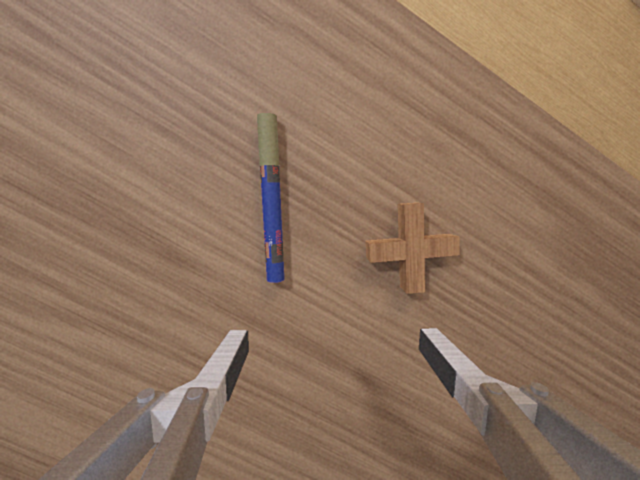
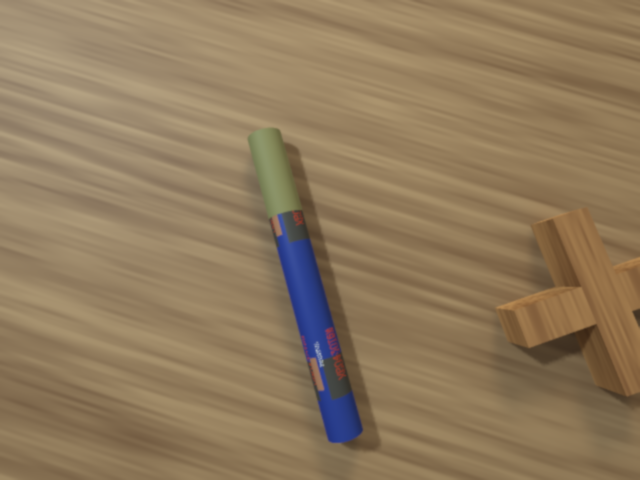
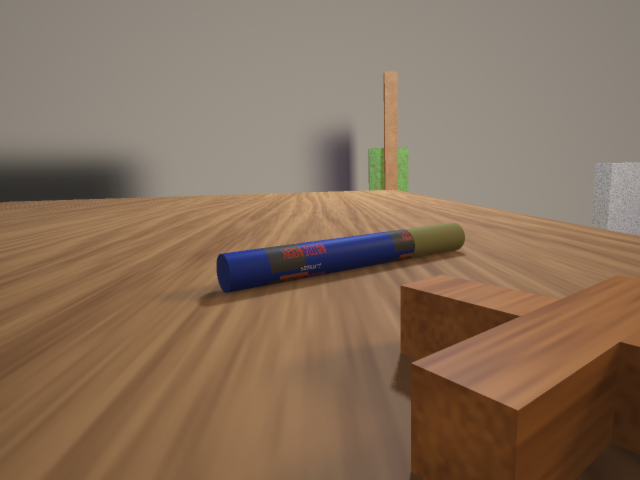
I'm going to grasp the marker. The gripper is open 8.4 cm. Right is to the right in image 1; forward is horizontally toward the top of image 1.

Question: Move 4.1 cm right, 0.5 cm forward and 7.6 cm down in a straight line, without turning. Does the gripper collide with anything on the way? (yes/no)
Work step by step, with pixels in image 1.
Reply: Path of the gripper's tip: [334, 340] to [379, 279]
Height above the table: 11.9 cm to 4.3 cm
Nothing is in the way.
Answer: no
